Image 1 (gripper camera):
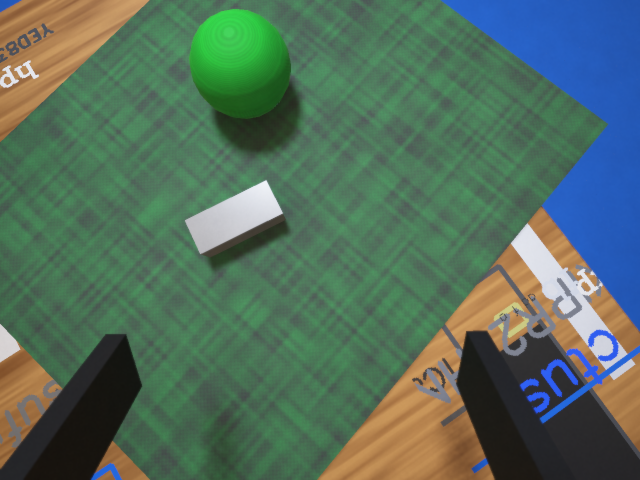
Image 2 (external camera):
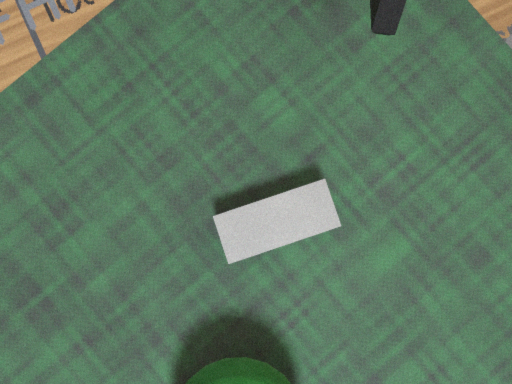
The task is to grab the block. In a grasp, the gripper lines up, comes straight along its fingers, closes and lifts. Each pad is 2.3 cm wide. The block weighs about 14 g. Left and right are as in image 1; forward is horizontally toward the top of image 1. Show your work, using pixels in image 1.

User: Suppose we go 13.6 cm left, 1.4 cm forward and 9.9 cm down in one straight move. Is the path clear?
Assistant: Path of the gripper's tip: (297, 356) to (87, 307)
Height above the table: 7.9 cm to -2.0 cm
After 12.5 cm, a finger hits the table at (17, 331).
Answer: No.
